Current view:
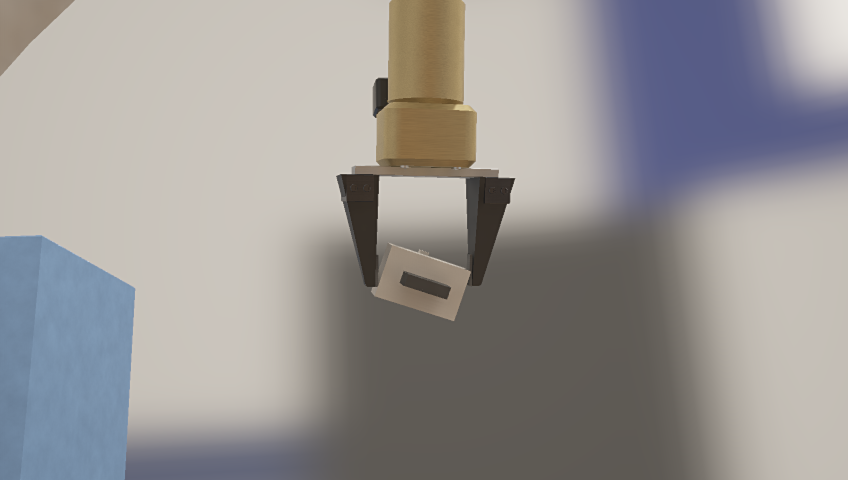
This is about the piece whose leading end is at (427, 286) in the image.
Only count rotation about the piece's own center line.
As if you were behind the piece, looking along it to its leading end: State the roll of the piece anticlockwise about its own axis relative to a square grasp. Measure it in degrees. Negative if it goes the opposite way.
18
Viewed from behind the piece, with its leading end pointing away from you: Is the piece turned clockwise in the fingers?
No
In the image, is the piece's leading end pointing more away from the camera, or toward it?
Toward
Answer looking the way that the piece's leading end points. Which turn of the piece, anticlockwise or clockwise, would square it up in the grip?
Clockwise
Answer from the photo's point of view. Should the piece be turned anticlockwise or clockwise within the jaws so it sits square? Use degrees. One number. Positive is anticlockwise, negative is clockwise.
18
